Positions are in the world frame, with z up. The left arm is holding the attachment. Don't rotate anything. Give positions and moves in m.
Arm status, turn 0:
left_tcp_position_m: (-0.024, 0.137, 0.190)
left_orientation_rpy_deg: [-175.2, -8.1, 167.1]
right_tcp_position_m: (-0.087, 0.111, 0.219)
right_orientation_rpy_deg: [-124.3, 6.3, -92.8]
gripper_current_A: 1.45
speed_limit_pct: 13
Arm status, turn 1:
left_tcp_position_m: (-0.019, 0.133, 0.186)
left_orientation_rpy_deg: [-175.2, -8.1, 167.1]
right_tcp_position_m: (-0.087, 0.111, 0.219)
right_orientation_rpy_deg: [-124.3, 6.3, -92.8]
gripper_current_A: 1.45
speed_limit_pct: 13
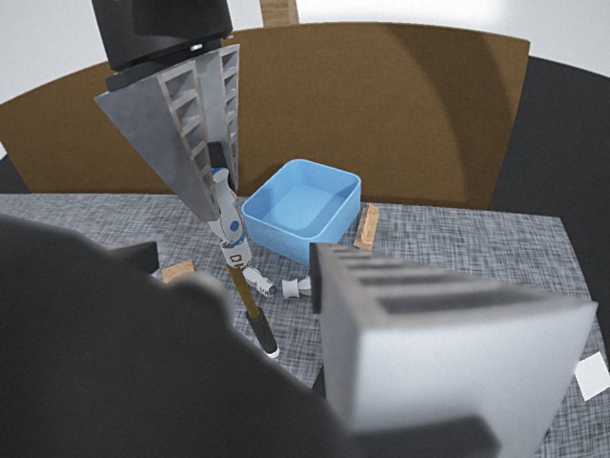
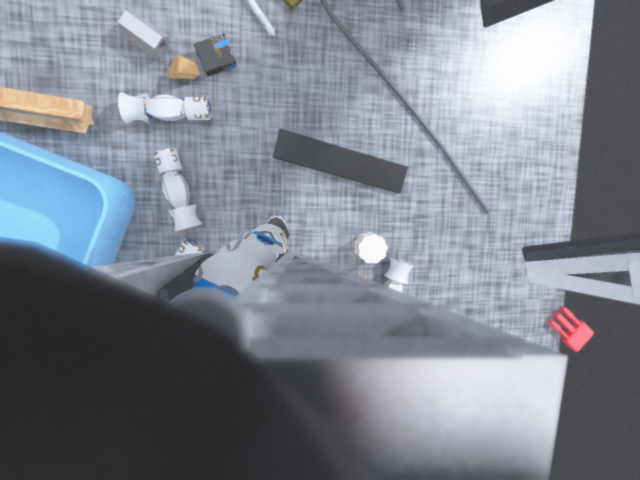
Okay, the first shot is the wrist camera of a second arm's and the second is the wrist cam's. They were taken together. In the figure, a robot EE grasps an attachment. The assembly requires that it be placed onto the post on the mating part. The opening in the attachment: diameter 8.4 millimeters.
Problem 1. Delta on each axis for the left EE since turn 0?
(0.005, -0.004, -0.004)
